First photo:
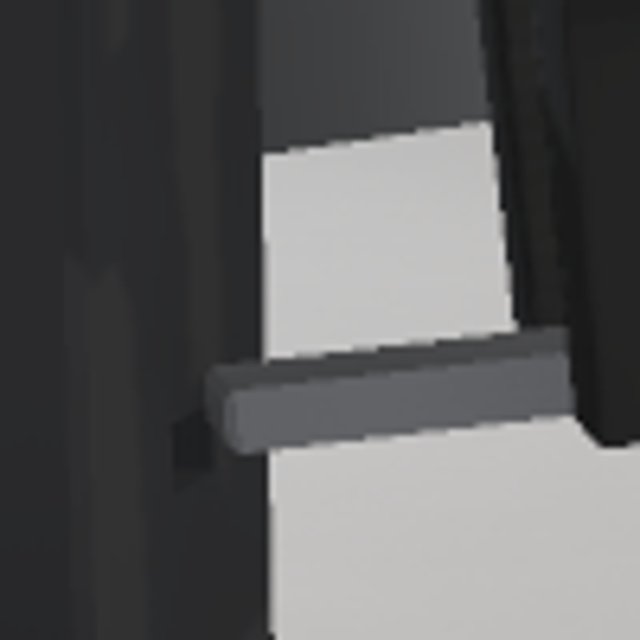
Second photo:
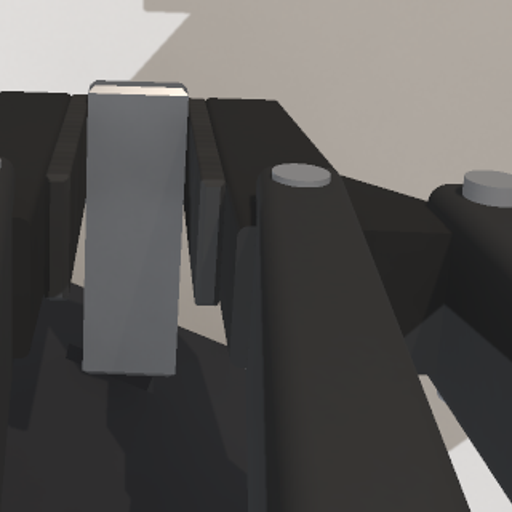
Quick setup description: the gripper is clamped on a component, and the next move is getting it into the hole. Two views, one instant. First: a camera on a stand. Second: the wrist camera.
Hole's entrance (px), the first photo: [193, 447]
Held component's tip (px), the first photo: [215, 411]
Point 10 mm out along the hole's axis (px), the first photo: [340, 450]
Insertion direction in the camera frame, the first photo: [-0.92, 0.00, 0.39]
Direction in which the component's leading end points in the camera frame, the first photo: [-0.99, 0.12, 0.05]
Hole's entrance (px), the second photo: [110, 367]
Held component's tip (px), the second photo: [128, 369]
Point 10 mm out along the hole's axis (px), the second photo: [139, 300]
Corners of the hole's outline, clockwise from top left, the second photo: [68, 343], [152, 377], [152, 393], [65, 358]
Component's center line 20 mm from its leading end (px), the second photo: [134, 220]
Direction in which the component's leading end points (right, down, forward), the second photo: [-0.03, 0.96, 0.26]
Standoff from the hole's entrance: 2.0 mm
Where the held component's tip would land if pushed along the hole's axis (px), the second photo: [122, 382]
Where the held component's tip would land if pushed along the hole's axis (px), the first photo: [185, 410]
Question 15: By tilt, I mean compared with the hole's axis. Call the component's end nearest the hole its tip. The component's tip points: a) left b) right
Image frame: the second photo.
b
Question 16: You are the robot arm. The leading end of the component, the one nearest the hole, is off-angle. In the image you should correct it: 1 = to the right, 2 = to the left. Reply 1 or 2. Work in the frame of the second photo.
2
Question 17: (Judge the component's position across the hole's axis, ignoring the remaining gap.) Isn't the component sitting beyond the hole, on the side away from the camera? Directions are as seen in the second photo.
No
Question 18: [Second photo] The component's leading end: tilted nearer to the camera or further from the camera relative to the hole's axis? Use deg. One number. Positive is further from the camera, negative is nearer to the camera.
8
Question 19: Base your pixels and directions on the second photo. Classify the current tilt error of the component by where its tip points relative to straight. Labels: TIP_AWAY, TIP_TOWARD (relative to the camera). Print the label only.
TIP_AWAY
